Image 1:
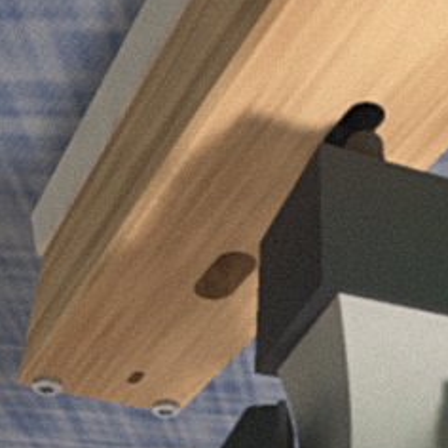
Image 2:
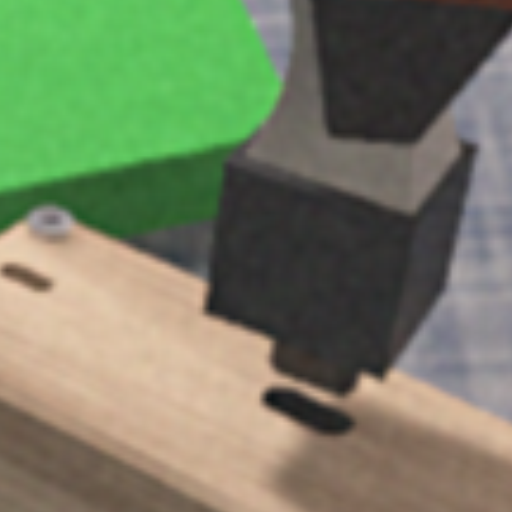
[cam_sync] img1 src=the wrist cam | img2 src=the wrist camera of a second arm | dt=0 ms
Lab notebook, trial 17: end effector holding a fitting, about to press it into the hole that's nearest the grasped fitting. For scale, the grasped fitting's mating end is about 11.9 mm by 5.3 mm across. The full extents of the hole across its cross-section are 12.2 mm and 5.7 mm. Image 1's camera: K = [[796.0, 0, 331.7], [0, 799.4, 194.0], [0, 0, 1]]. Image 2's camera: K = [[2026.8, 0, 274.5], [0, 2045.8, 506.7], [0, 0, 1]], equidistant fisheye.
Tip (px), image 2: (313, 374)
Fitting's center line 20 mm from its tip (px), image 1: (362, 266)
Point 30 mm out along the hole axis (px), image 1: (372, 293)
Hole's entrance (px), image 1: (353, 130)
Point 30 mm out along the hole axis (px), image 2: (341, 202)
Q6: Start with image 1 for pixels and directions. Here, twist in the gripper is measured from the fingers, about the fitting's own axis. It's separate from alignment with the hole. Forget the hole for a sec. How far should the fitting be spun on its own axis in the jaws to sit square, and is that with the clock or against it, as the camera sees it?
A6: 27 degrees against the clock
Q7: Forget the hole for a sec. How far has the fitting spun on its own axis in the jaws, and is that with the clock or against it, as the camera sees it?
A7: 27 degrees with the clock
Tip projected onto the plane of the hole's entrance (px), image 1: (353, 130)
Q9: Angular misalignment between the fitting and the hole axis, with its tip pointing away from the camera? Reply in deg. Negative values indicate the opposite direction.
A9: 0
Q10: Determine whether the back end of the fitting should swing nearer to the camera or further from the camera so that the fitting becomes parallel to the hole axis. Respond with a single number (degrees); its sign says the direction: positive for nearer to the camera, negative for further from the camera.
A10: 0
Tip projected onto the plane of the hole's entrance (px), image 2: (307, 410)
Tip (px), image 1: (356, 155)
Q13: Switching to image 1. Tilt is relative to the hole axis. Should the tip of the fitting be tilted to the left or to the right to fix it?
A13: The tip should be tilted to the left.
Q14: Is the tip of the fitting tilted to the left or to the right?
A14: The tip is tilted to the right.
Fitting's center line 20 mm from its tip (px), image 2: (338, 240)
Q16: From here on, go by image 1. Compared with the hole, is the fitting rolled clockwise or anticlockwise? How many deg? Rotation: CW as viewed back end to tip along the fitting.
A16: 9° anticlockwise
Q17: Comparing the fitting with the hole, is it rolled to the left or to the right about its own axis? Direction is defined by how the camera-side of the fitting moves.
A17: Left
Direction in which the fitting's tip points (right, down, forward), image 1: [-0.02, -0.77, 0.63]
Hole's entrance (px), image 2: (307, 410)
